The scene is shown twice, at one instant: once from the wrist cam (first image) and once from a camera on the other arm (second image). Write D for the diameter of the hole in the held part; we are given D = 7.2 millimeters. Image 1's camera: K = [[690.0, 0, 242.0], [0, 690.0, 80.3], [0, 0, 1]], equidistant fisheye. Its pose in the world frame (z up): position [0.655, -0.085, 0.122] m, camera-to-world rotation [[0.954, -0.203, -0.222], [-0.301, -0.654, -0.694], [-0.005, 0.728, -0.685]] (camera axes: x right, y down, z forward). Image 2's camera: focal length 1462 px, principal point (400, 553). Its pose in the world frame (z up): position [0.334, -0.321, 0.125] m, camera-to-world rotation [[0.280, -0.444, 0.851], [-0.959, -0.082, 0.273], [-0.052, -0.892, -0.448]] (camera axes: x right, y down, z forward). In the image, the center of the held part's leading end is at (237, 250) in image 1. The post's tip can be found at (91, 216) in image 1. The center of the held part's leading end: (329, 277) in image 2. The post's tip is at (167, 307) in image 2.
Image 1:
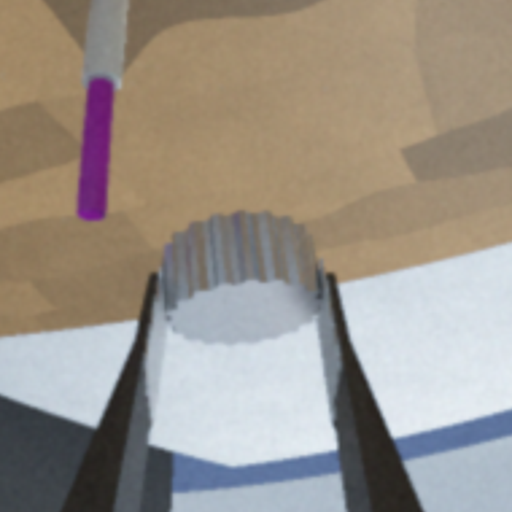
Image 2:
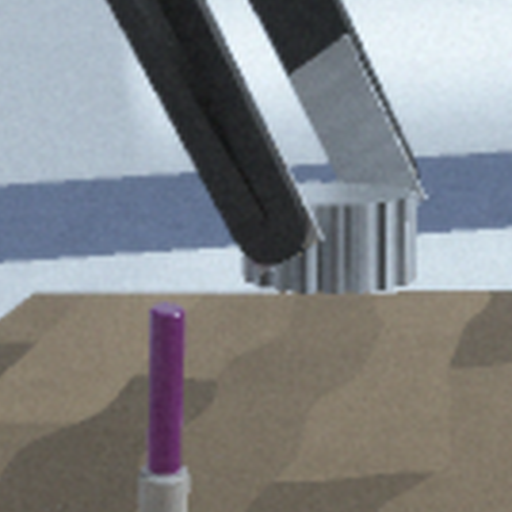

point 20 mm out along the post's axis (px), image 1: (86, 303)
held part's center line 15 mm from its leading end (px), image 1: (244, 308)
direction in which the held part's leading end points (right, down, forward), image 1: [-0.11, -0.72, 0.68]
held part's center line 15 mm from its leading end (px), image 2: (329, 202)
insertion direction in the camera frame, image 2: [-0.10, 0.87, 0.49]
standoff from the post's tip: 3 mm
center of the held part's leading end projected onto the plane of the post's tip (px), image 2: (328, 291)
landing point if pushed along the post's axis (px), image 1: (237, 238)
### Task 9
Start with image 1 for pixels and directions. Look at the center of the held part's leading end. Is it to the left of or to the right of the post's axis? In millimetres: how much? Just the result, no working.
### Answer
right, 33 mm
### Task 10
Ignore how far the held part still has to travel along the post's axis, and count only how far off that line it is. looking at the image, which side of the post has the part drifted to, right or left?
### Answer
right
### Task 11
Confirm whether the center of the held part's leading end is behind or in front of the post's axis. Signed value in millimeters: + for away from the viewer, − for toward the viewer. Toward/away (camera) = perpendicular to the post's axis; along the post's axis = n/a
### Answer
12
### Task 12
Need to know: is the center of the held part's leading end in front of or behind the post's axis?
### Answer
behind
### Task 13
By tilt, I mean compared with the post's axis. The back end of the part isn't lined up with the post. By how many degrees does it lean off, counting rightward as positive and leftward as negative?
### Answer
+3.0°
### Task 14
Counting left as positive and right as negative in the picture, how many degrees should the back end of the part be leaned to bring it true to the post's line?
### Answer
3.0°
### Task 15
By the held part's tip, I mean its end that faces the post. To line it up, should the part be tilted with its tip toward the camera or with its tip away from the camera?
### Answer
Tilt it 9.0° with its tip toward the camera.
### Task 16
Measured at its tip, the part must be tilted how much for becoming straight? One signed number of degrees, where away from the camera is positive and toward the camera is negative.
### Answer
-9.0°
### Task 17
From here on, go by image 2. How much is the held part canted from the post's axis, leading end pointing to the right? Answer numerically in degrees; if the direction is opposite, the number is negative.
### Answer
4.4
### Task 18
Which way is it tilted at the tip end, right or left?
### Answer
right
